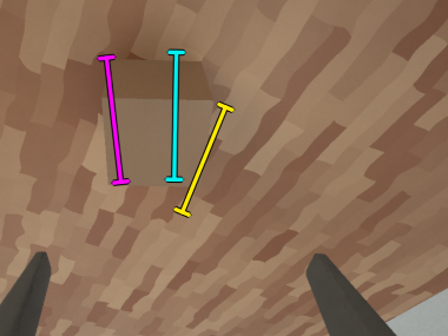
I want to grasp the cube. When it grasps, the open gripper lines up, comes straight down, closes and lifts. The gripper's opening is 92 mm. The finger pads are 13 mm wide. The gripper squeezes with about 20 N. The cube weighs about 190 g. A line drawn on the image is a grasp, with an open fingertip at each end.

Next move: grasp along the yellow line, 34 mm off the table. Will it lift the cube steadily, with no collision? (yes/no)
no
